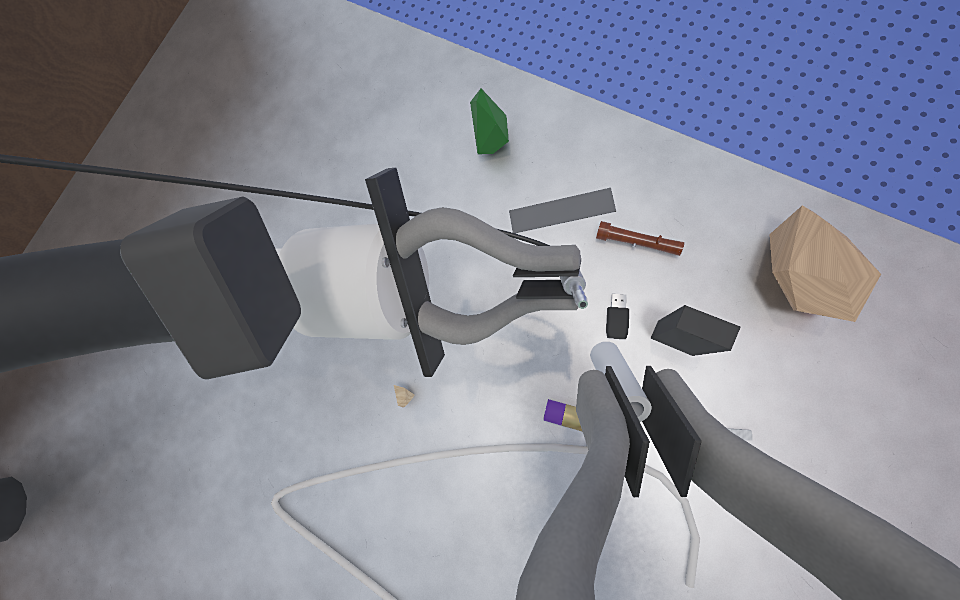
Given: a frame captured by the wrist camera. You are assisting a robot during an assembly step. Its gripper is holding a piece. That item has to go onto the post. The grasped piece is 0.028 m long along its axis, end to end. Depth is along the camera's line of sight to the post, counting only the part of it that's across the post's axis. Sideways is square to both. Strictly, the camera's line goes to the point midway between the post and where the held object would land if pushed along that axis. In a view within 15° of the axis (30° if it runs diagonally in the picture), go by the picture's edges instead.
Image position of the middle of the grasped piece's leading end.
(604, 353)
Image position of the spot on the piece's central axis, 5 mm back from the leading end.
(608, 361)
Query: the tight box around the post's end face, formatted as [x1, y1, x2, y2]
[577, 300, 588, 308]
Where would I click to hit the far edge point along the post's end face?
(584, 308)
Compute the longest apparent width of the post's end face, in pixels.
10
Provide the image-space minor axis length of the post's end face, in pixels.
9
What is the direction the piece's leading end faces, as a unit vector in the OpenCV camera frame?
[0.01, -0.41, 0.91]
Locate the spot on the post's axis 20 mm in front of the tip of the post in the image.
(594, 332)
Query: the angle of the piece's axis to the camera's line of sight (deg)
35
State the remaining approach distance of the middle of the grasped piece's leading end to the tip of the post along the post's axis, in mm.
32.6 mm
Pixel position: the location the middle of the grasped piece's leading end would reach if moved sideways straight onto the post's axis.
(603, 353)
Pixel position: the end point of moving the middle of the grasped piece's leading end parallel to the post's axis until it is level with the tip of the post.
(583, 304)
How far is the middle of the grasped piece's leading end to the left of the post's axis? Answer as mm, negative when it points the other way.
-0.1
